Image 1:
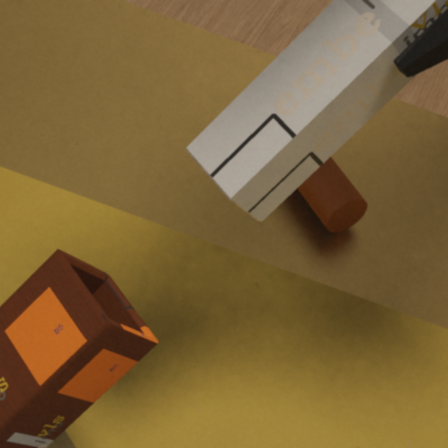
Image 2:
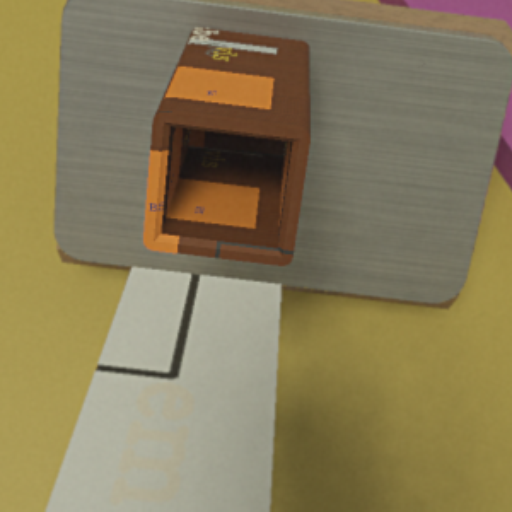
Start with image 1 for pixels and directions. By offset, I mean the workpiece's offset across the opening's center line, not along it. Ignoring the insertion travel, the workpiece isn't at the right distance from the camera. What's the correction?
Bring it closer to the camera.
